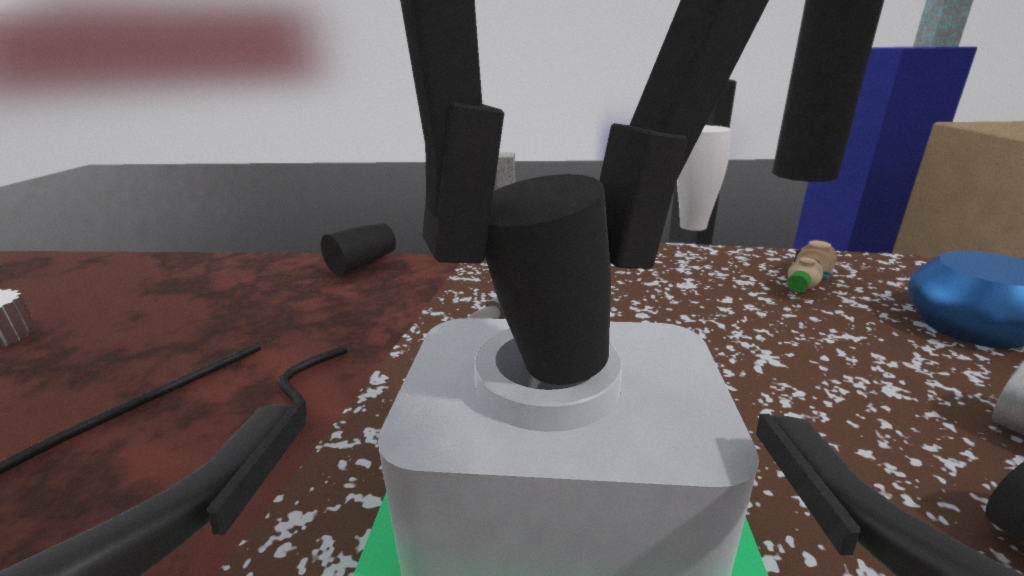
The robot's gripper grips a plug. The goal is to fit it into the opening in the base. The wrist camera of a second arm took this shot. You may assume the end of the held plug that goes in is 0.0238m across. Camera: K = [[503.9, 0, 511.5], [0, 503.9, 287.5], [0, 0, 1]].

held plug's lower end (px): (566, 356)
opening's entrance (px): (547, 358)
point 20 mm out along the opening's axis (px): (547, 279)
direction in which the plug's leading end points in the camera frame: [0.20, 0.85, 0.48]
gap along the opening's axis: 1.9 mm
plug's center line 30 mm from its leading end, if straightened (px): (570, 229)
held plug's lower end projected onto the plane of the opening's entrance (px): (566, 363)

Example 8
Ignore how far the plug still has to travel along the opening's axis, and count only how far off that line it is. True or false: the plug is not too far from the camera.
True

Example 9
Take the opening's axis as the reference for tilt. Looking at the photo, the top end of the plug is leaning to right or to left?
left

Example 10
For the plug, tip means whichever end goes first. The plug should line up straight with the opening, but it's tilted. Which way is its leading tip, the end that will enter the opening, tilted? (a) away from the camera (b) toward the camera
a

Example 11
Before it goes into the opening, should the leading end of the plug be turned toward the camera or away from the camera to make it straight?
toward

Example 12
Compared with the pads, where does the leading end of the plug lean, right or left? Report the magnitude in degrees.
right, 22°
